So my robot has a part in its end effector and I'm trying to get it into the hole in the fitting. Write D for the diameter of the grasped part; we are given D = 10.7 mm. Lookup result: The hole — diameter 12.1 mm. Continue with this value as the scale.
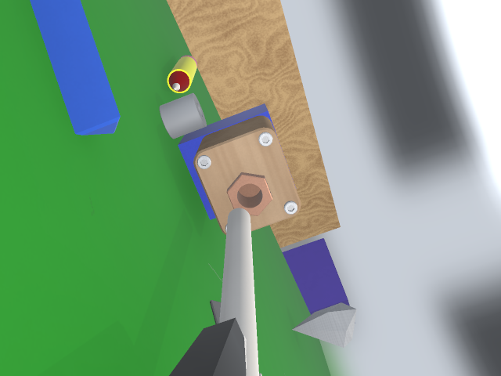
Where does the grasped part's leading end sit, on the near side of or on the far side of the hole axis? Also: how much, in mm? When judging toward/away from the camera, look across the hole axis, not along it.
far side, 9.6 mm

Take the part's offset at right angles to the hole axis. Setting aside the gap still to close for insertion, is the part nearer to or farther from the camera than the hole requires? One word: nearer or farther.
farther

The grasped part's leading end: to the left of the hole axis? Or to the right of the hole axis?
left

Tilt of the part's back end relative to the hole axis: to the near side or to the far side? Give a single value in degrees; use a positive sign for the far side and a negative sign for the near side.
0
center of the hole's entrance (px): (249, 195)
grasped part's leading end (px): (239, 218)
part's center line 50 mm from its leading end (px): (238, 267)
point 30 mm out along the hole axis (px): (251, 218)
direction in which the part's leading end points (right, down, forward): [-0.02, -0.30, 0.95]
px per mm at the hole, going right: 2.1
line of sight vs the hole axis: 18°
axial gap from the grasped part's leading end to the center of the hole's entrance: 4.7 mm
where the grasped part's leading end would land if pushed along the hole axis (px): (239, 215)
